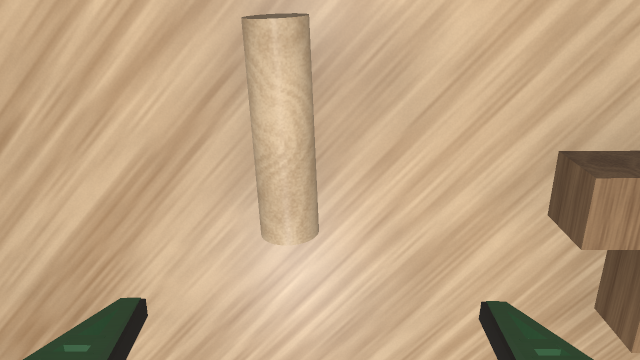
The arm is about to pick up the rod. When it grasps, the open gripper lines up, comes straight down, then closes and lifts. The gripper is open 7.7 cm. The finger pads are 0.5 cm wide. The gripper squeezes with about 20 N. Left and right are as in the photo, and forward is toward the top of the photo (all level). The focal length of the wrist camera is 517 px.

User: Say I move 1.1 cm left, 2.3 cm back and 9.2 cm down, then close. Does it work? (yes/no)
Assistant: yes

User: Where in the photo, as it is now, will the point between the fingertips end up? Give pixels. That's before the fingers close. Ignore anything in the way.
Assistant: (288, 221)
